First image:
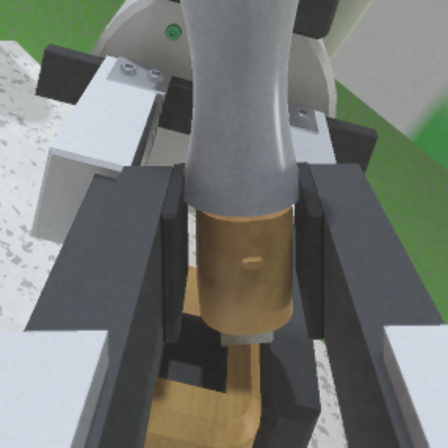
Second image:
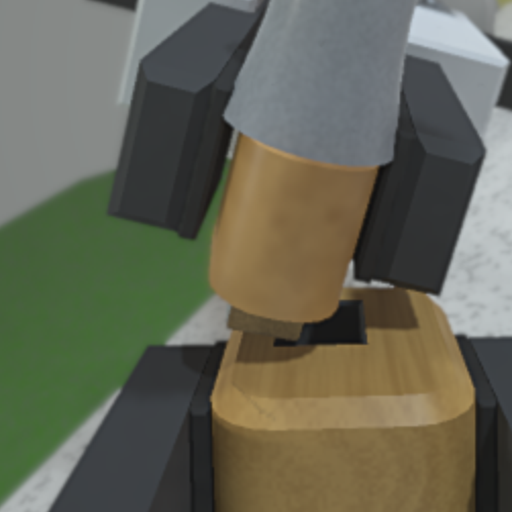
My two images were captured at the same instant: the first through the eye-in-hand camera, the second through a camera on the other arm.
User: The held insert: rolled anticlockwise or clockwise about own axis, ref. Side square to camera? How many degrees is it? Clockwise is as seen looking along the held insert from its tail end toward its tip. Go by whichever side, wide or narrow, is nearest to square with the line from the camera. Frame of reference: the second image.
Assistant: anticlockwise, 9°

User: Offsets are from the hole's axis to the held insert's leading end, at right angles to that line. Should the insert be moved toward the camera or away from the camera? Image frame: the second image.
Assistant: away from the camera

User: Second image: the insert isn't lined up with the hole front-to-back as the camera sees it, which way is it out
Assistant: forward, toward the camera

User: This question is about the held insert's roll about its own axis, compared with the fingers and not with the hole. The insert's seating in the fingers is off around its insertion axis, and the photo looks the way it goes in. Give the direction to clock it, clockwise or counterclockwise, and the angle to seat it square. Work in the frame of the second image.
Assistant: clockwise, 7°

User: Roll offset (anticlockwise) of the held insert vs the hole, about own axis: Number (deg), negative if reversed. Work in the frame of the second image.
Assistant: 7

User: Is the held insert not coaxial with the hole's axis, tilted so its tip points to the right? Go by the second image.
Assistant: no

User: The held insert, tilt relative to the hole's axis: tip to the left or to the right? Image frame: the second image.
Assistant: left

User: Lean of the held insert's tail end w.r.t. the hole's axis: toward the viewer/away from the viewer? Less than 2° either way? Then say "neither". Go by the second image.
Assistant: toward

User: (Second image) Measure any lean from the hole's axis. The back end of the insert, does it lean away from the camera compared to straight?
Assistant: No

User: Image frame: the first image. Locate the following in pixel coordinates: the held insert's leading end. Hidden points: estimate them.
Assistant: (242, 323)

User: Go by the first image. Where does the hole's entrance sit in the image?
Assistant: (194, 348)

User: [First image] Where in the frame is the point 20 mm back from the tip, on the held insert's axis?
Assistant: (241, 200)

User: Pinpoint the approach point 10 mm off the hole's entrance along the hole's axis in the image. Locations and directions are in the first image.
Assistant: (211, 293)

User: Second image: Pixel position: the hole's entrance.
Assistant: (321, 321)

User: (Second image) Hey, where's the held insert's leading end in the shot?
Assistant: (260, 309)

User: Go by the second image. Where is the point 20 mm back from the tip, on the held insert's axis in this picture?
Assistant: (305, 145)

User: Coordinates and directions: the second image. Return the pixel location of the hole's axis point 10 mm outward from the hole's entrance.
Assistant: (319, 238)

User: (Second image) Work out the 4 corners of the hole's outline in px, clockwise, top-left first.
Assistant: (284, 302), (359, 301), (363, 342), (277, 344)

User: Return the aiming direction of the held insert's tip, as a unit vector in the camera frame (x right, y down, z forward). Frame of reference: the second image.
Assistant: [-0.26, 0.94, 0.21]

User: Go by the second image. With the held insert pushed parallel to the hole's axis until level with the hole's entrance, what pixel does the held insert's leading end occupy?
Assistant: (261, 336)

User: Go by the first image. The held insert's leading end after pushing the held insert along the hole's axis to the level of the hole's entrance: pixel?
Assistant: (237, 339)
